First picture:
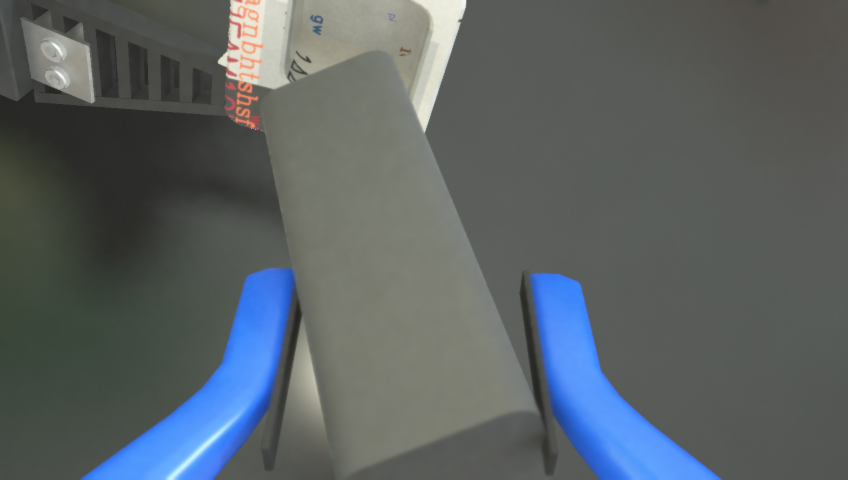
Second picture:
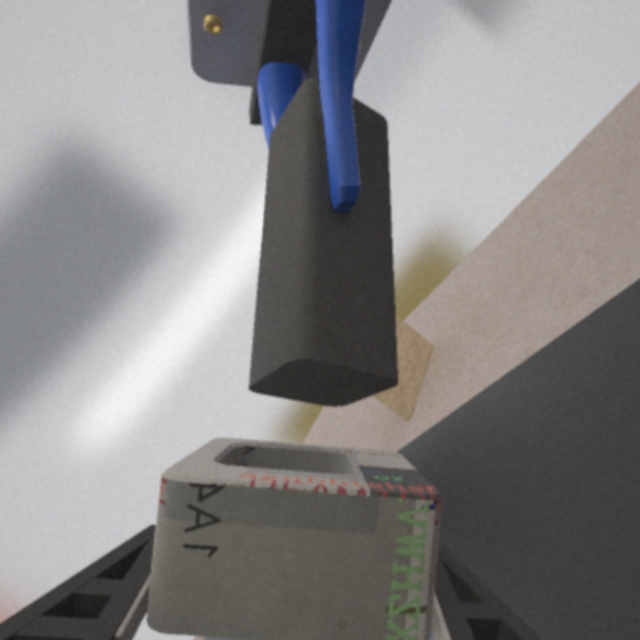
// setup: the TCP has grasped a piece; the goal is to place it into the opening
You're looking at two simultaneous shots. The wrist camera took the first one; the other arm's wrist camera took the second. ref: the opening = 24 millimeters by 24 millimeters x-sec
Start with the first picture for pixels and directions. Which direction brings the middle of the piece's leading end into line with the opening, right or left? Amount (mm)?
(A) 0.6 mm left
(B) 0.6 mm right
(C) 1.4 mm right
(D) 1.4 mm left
D
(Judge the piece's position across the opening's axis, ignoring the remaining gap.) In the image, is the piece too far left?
No
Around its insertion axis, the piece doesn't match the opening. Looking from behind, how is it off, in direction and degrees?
Counter-clockwise by 29.5°
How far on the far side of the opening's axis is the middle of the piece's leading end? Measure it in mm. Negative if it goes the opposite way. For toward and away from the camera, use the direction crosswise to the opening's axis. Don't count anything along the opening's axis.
5.0
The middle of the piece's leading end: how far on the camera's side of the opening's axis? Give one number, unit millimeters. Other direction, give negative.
-5.0
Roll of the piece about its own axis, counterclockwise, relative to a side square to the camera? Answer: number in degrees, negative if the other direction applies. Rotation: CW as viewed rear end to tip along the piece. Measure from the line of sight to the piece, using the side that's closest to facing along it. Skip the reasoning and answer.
6.7
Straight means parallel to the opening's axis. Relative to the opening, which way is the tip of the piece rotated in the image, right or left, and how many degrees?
Left, 19.6 degrees
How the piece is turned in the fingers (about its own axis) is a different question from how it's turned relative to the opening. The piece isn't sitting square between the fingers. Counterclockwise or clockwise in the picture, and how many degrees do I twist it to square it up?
Clockwise, 16.8°
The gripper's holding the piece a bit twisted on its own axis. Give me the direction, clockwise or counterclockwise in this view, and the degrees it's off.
Counterclockwise, 16.8°
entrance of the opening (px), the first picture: (353, 50)
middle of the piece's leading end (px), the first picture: (344, 121)
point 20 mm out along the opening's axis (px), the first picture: (336, 121)
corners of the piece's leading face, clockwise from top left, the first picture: (251, 98), (388, 42), (425, 142), (307, 190)
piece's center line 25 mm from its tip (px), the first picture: (377, 226)
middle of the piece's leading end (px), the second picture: (321, 386)
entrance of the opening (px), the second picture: (289, 455)
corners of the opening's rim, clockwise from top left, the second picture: (212, 463), (237, 441), (346, 450), (357, 474)
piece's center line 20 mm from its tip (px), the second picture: (323, 297)
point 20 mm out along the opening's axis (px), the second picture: (299, 352)
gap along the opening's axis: 13.7 mm
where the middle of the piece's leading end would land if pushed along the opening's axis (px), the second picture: (315, 456)
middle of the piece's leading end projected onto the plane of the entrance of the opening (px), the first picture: (356, 74)
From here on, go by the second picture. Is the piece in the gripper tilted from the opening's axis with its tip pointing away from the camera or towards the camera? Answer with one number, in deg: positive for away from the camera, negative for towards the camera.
-19.8
